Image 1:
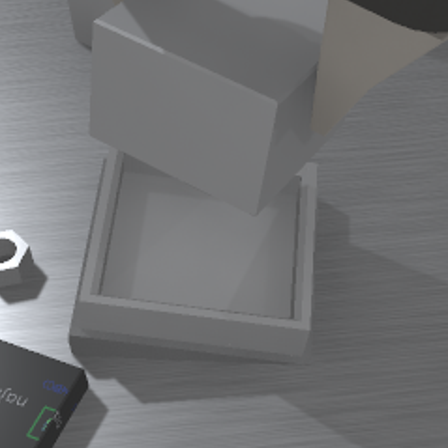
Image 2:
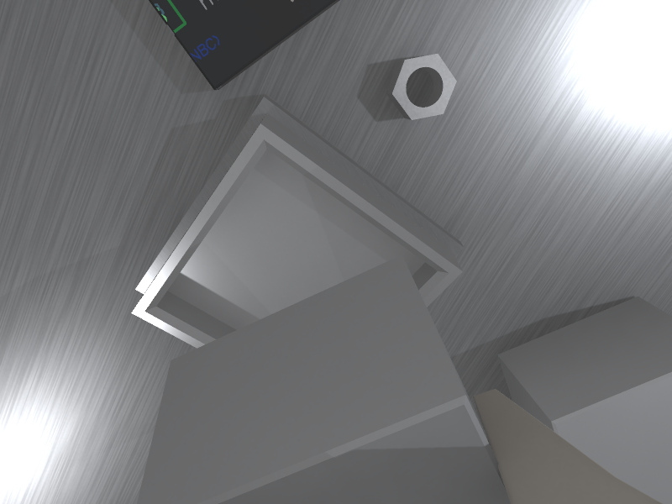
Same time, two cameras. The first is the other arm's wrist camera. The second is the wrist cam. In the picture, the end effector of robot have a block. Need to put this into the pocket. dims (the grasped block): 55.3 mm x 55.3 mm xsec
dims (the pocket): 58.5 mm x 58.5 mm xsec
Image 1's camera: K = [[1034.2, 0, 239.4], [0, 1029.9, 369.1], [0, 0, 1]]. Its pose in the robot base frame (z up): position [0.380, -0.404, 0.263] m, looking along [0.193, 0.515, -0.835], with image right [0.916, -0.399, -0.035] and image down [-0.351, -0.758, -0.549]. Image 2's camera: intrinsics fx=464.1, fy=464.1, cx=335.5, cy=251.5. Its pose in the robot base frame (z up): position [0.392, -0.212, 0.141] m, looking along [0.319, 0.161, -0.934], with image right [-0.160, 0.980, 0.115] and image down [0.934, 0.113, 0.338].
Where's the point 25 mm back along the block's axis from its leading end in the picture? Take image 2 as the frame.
(352, 479)
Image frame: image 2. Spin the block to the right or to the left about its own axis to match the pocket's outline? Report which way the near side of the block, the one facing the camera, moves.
Left
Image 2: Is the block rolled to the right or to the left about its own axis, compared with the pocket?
Right
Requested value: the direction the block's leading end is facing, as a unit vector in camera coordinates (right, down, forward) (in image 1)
[-0.14, 0.65, 0.75]
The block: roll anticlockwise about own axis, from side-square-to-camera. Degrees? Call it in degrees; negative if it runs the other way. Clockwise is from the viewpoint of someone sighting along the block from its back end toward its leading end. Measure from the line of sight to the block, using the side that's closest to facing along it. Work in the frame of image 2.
+19
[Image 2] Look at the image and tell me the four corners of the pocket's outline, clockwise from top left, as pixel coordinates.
(266, 151), (439, 274), (316, 399), (154, 310)
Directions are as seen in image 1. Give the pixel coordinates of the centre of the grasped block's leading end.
(220, 131)
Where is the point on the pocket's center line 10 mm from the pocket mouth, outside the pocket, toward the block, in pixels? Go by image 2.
(292, 312)
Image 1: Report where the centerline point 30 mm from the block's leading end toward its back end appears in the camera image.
(234, 42)
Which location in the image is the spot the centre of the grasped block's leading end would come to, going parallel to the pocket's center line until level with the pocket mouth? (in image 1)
(212, 192)
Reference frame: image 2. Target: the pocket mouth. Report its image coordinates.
(294, 292)
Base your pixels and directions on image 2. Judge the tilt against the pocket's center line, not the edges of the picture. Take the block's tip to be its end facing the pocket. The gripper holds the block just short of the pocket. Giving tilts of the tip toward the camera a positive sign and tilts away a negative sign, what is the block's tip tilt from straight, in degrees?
+5°
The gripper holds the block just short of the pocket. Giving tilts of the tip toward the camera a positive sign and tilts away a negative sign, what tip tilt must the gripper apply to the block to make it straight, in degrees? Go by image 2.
-5°
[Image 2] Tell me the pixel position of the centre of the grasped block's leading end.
(336, 383)
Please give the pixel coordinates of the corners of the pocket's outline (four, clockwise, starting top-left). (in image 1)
(124, 147), (302, 171), (294, 315), (97, 290)
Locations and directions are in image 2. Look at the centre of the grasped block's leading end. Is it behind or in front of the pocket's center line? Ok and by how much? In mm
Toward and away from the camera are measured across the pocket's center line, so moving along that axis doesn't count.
Behind, 8.9 mm
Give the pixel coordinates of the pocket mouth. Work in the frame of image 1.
(205, 227)
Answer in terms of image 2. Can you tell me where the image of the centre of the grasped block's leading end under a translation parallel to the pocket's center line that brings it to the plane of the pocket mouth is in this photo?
(334, 319)
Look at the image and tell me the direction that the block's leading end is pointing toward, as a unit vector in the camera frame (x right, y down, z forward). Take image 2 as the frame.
[-0.13, -0.53, 0.84]
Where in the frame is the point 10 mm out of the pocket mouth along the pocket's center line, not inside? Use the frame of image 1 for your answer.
(208, 206)
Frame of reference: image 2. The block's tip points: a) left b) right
a
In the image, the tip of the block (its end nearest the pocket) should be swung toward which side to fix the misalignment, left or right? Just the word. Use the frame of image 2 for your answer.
right
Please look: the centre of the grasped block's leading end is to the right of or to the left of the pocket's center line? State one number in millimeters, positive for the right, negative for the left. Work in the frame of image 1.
+0.4
